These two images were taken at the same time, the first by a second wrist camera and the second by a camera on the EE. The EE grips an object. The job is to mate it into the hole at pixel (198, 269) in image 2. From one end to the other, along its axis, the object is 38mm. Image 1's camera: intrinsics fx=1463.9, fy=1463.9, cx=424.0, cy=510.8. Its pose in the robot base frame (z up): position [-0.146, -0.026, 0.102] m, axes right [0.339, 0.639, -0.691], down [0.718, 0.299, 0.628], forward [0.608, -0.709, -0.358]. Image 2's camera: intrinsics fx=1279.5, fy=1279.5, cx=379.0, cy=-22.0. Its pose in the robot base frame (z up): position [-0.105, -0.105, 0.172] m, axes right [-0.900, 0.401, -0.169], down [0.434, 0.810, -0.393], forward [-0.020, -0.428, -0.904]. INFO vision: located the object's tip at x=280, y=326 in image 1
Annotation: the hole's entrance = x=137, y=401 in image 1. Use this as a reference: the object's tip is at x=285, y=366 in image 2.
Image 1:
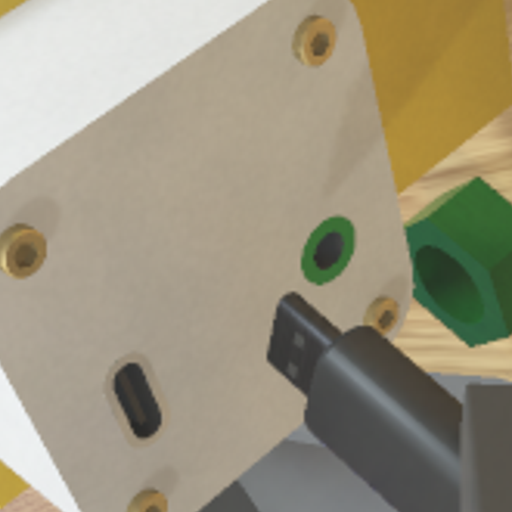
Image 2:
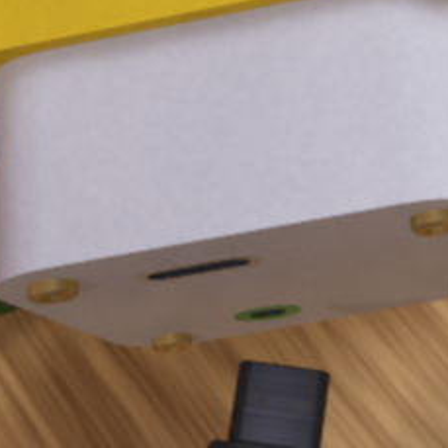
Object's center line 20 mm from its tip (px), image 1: x=444, y=471
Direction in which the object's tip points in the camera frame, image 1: [-0.71, -0.64, 0.31]
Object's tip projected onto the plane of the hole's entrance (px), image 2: x=277, y=286
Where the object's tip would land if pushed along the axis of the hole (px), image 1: x=226, y=292
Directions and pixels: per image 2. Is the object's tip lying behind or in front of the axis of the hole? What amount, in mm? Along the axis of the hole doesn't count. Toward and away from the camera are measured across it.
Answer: Behind, 10.6 mm
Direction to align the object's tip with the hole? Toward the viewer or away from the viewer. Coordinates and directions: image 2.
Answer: Toward
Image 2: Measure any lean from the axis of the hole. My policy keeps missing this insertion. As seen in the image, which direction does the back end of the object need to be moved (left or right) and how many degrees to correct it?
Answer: Right, 15 degrees
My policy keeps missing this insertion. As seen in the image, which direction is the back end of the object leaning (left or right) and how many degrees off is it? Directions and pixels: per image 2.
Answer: Left, 15 degrees
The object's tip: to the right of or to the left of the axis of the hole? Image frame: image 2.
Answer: Right
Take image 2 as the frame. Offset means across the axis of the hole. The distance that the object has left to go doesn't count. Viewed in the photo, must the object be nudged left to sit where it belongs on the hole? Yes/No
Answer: Yes
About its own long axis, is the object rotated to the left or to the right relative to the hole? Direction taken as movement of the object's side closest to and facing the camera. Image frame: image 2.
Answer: Right
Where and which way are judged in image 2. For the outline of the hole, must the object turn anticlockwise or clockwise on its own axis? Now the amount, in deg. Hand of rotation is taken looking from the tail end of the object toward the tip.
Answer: Anticlockwise, 16°
